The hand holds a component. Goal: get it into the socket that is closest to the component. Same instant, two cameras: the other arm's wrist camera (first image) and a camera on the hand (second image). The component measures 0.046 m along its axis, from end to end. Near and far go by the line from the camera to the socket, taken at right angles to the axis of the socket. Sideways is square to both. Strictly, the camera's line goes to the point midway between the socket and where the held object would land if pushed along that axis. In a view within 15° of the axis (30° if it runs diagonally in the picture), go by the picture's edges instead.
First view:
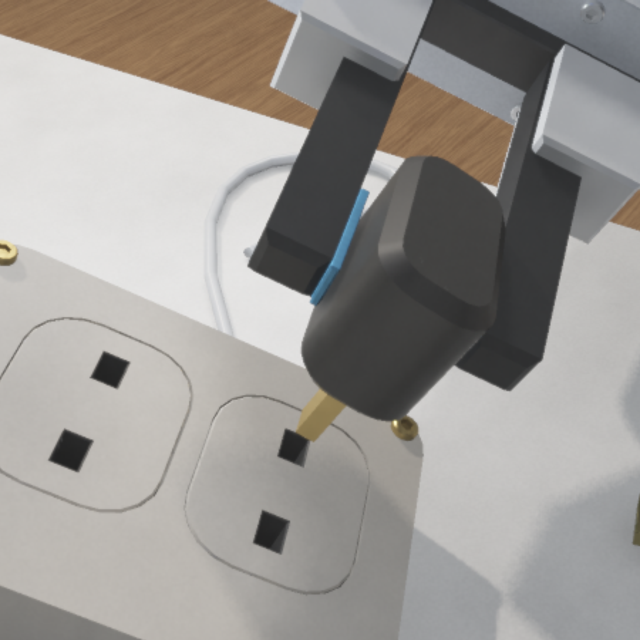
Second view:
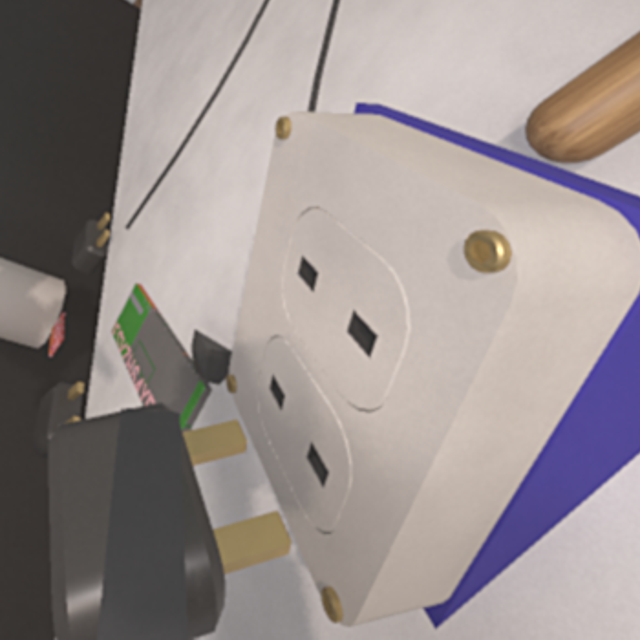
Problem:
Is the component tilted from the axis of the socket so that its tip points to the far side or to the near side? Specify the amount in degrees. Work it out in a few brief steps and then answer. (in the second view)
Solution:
If it were straight, the component would be seen about 68° from end-on
It's seen about 74° from end-on
Its rear end leans 74 - 68 = 6° to the far side, so its tip points to the near side
=> Near side, 6°

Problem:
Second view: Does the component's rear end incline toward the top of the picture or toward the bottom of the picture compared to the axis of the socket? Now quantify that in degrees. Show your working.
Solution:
Tip at (261, 478)
30 mm back along its center line: (130, 515)
If it were straight, that would be at (130, 500)
The difference has a component of 15.0 px toward the bottom of the picture
At about 5.69 px/mm, that's 15.0 / 5.69 = 2.6 mm
Its rear end leans asin(2.6 / 30) = 5° that way, so its tip points toward the top of the picture
=> Down, 5°

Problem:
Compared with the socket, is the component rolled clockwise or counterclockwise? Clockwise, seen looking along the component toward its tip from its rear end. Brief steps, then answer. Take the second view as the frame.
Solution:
Across its tip, its midline runs from (237, 423) to (292, 548)
Matched to the socket, that would run from (237, 425) to (292, 546)
So it's rolled about 2° clockwise
=> Clockwise

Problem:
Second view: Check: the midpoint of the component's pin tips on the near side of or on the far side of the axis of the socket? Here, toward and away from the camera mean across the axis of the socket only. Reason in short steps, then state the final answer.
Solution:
The second view: tip at (261, 478), socket at (295, 425)
The first view: tip at (318, 389), socket at (283, 488)
Let g be the gap along the axis, d the offset away from the second view's camera, and s the offset downward in the second view
s ≈ 10.0 mm
In the second view it looks 10.0 mm out along the axis: 0.9 g + 0.44 d - 0.02 s = 10.0
In the first view it looks -4.7 mm across the axis (right is positive): 0.94 d + 0.35 s = -4.7
Solving: g = 15.6 mm, d = -8.7 mm
=> Near side

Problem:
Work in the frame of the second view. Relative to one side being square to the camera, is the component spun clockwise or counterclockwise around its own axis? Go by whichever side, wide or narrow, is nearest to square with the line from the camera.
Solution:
Counterclockwise
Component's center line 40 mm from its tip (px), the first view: (436, 249)
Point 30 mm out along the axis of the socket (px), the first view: (345, 392)
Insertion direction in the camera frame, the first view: [-0.39, 0.63, 0.67]
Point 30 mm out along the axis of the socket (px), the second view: (184, 440)
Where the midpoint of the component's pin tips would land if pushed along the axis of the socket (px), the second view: (323, 468)
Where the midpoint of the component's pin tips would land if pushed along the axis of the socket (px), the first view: (289, 437)

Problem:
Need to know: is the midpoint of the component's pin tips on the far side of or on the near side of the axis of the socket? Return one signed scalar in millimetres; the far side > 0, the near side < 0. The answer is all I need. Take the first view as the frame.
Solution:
12.4
